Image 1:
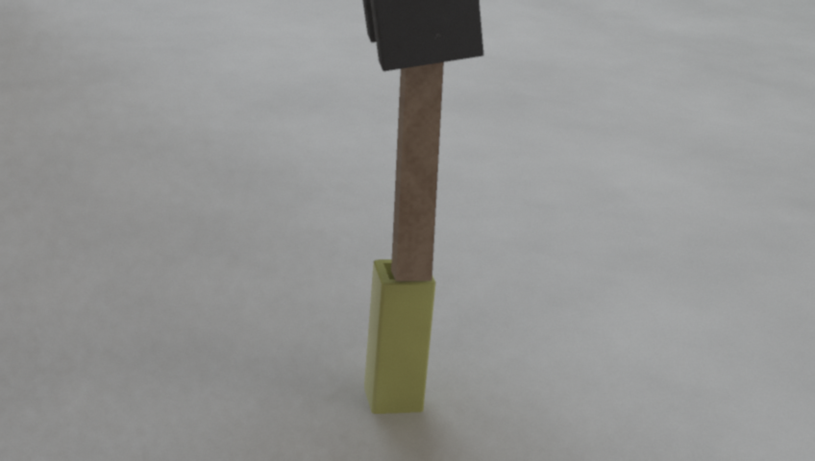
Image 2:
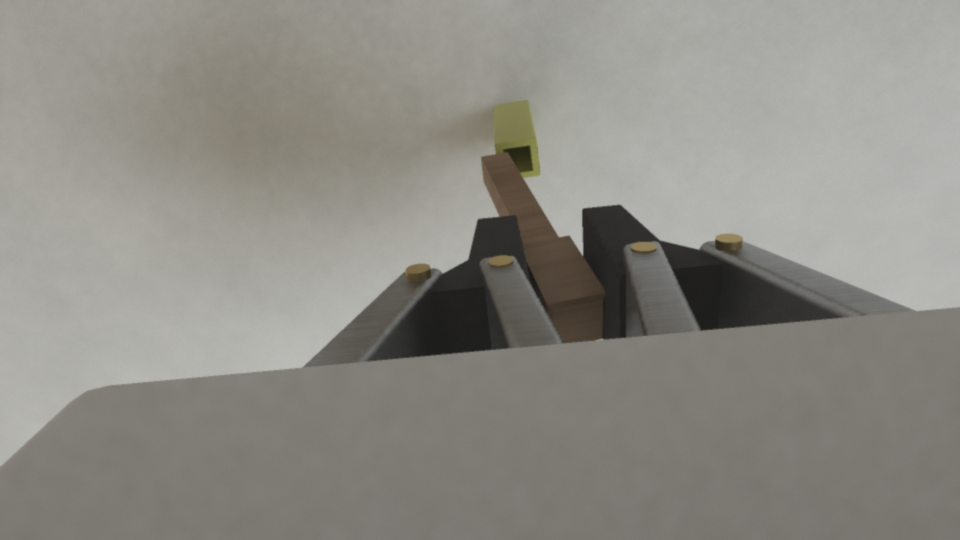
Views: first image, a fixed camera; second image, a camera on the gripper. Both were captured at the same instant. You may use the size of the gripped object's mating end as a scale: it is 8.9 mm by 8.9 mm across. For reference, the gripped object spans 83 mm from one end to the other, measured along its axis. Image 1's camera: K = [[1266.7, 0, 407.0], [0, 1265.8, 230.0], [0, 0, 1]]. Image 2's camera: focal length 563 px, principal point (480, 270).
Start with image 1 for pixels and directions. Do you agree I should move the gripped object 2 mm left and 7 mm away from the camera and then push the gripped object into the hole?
Not yet. Swing the gripped object's tail end 2° right and 11° toward the camera, pivoting on its leading end. Turn it 3° counterclockwise, as seen from its tail end. Then make that move, and push it straight in.
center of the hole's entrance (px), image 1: (404, 270)
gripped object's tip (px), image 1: (411, 275)
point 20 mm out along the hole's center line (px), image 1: (410, 197)
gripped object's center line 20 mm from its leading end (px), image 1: (415, 196)
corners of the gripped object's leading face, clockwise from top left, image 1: (391, 270), (426, 271), (432, 280), (395, 280)
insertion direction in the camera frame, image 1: [-0.08, 0.91, 0.41]
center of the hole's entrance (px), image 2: (517, 160)
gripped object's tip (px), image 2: (495, 167)
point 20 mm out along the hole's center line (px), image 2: (521, 187)
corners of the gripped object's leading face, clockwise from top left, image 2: (480, 156), (507, 152), (509, 177), (483, 181)
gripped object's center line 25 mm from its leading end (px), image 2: (513, 200)
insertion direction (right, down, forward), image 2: [0.01, -0.57, 0.82]
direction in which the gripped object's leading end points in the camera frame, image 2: [-0.18, -0.54, 0.82]
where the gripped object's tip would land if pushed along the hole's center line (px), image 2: (495, 163)
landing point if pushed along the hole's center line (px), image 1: (410, 284)
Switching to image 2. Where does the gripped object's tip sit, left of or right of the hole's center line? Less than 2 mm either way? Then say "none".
left
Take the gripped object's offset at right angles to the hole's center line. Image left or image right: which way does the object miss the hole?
Image left
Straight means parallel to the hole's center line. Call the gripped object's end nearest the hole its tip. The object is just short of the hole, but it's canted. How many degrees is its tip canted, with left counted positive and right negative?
+11°
